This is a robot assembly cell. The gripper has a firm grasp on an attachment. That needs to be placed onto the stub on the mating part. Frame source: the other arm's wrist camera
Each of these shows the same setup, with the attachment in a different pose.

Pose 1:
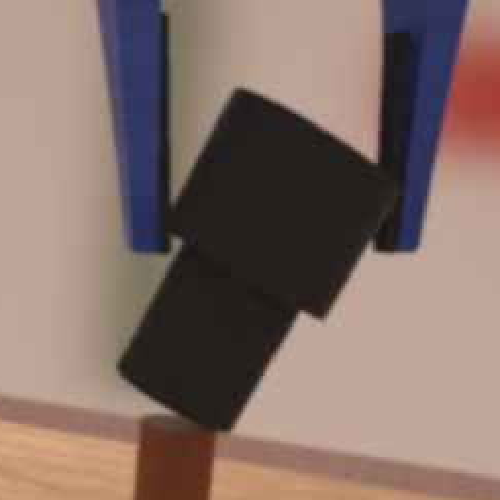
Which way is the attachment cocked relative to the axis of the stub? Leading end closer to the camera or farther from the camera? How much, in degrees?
Farther, 2°

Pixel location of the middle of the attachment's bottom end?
(174, 398)

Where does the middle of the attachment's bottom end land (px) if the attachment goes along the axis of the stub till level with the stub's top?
(172, 423)

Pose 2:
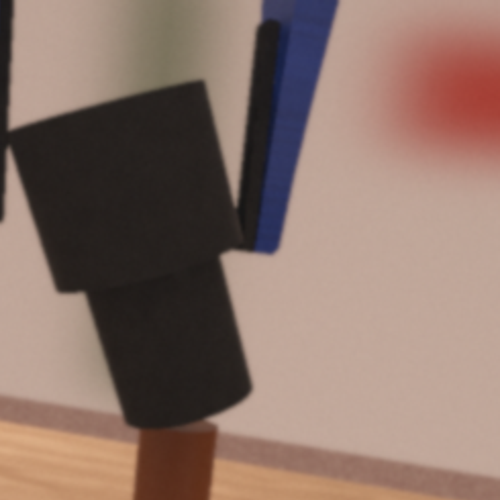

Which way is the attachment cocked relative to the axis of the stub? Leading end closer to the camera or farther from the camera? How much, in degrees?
Farther, 7°

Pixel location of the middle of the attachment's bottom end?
(189, 404)

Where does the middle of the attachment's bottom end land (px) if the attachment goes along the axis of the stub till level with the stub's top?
(186, 428)

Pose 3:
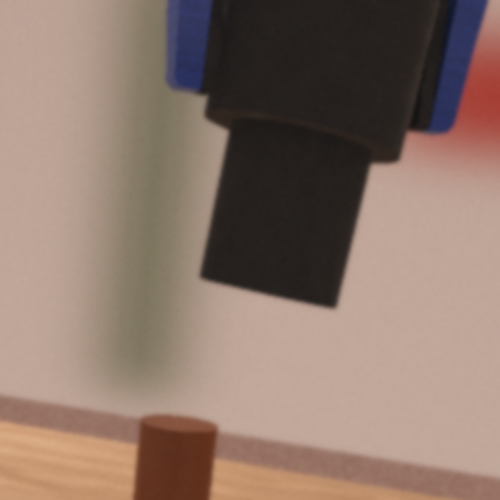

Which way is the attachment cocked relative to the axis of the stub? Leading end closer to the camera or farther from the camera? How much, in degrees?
Closer, 2°

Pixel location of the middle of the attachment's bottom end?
(267, 294)

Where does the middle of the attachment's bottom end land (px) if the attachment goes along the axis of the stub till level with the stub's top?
(249, 441)

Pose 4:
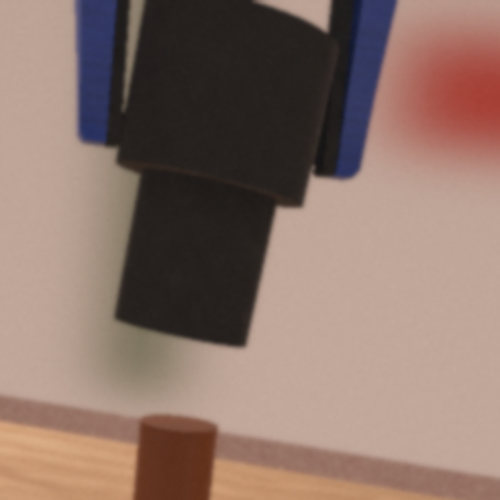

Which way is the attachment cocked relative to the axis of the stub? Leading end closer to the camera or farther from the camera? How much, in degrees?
Closer, 2°

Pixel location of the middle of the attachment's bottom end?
(180, 332)

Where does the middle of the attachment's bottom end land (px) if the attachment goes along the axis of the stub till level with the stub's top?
(171, 426)

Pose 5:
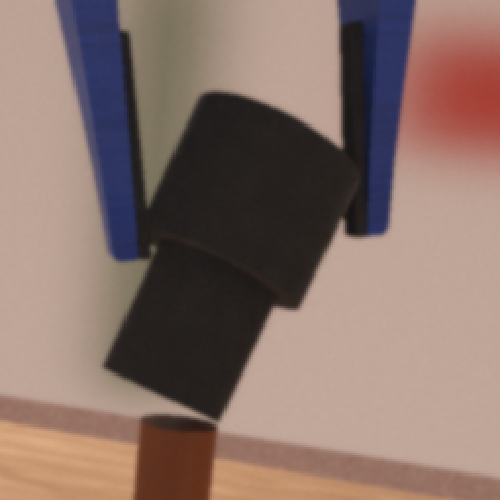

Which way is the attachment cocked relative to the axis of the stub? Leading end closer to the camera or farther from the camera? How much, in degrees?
Closer, 11°

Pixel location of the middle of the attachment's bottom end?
(161, 395)

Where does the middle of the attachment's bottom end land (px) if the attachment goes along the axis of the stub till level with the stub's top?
(158, 419)

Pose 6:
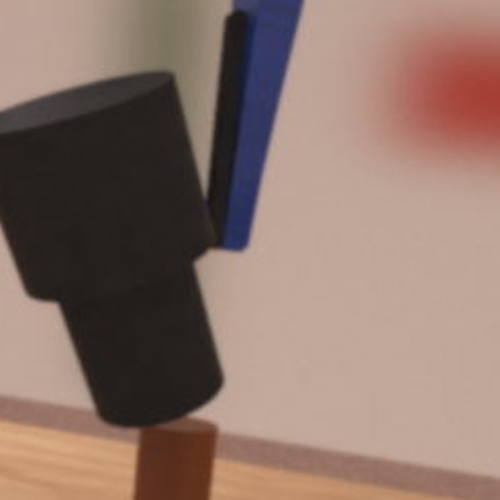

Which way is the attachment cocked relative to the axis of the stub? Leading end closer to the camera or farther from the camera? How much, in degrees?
Farther, 17°

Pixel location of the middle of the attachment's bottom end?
(160, 394)

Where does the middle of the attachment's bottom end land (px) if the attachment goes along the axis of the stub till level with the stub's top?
(158, 423)

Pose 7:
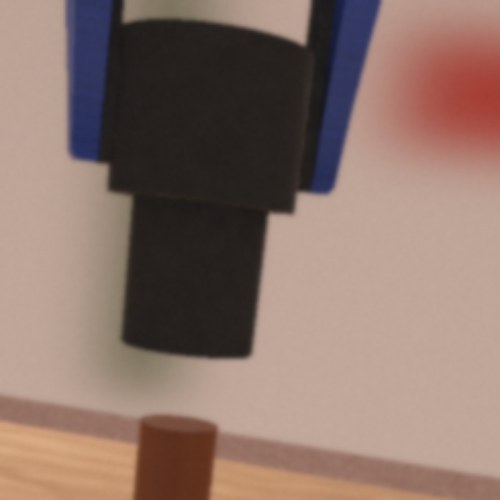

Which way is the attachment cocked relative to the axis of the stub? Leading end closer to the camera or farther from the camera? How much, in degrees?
0°

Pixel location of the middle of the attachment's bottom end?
(186, 348)

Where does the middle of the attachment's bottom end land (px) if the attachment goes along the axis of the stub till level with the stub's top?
(179, 423)

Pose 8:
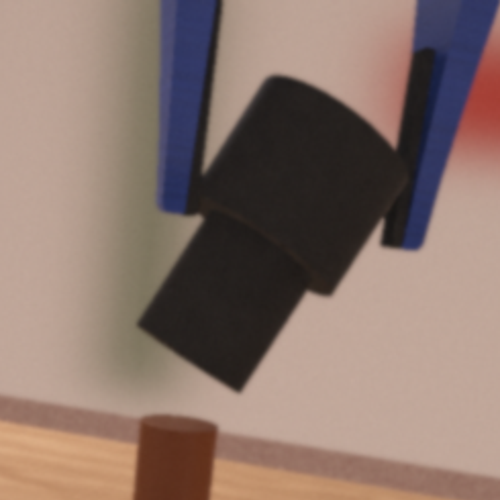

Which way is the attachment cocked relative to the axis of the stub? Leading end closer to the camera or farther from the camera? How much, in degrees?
Closer, 9°

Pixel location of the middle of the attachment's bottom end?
(188, 360)

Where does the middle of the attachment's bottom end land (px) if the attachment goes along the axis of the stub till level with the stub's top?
(182, 414)
